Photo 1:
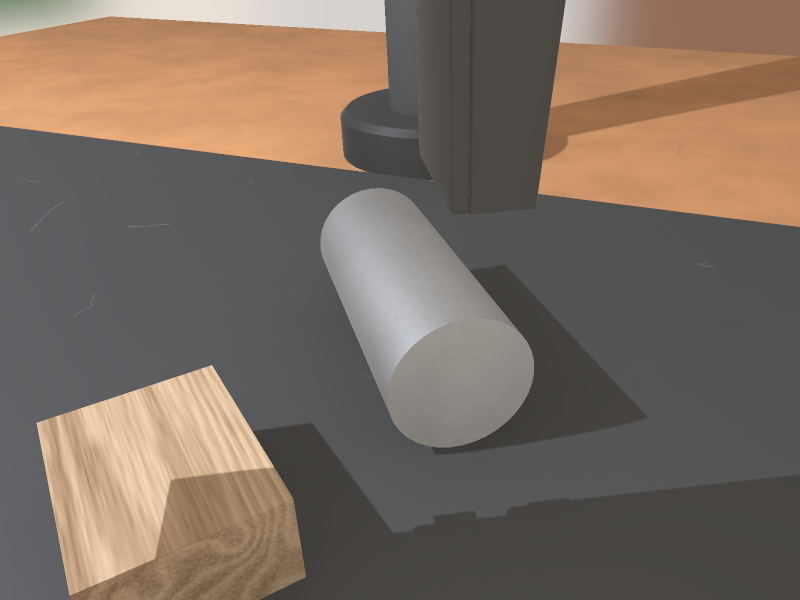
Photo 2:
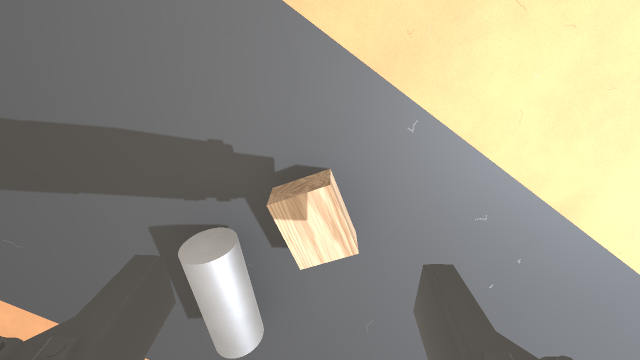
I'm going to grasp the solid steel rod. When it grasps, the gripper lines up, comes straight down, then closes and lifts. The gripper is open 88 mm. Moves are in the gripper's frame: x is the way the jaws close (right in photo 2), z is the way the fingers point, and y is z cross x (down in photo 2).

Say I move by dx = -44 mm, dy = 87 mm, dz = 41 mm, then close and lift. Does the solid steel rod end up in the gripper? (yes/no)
no

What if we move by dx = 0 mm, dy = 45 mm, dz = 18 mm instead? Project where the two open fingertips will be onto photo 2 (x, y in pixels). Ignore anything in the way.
[207, 323] and [392, 330]

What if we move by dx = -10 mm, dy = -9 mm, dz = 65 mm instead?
[205, 177] and [369, 182]

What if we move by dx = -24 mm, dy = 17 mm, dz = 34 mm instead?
[161, 254] and [343, 259]
